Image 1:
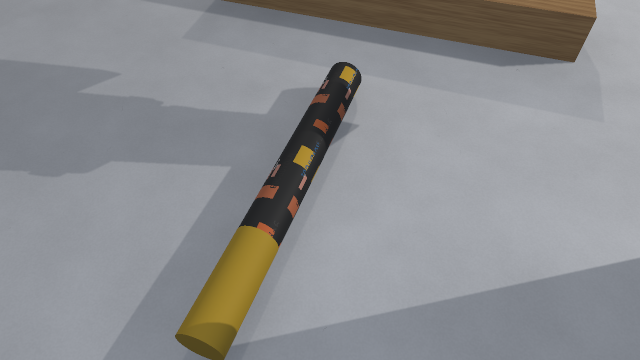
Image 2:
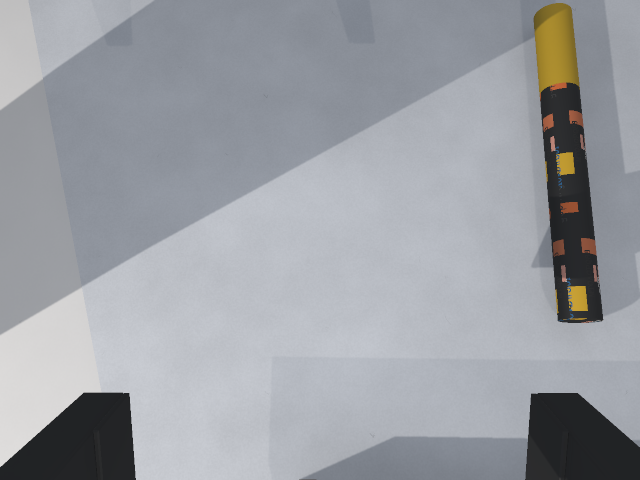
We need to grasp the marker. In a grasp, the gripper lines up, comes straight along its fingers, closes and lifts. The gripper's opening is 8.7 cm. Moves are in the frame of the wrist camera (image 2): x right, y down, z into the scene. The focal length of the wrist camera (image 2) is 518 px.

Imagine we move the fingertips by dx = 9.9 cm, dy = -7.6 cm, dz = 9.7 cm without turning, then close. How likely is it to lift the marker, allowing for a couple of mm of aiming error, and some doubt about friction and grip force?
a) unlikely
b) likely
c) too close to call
c

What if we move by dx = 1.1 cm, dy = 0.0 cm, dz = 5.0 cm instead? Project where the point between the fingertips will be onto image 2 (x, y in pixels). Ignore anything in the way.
(361, 377)

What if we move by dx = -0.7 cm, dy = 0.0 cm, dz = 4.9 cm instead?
(304, 378)
